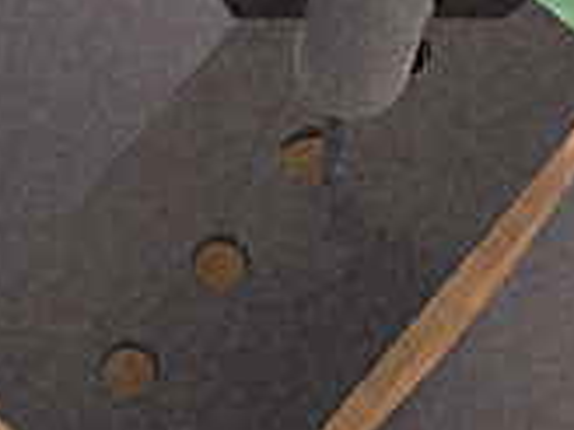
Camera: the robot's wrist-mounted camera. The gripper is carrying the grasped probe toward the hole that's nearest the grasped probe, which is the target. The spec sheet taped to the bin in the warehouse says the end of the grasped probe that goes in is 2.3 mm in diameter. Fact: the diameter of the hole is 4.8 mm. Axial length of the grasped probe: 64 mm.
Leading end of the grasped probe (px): x=324, y=183
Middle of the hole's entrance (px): x=310, y=155
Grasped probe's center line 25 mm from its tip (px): x=357, y=36
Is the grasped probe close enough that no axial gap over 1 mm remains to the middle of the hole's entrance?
Yes
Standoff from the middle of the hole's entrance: 0 mm
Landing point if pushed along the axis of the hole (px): x=324, y=184
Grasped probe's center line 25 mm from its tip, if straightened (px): x=357, y=36
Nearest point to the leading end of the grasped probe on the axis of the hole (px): x=311, y=154
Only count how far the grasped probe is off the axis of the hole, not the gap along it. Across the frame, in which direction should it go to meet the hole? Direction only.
left
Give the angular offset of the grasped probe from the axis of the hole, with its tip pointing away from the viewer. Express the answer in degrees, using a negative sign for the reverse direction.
0.0
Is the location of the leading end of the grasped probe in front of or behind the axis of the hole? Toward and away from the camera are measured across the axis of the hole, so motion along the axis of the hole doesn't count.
In front
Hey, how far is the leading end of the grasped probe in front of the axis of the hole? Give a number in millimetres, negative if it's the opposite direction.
2
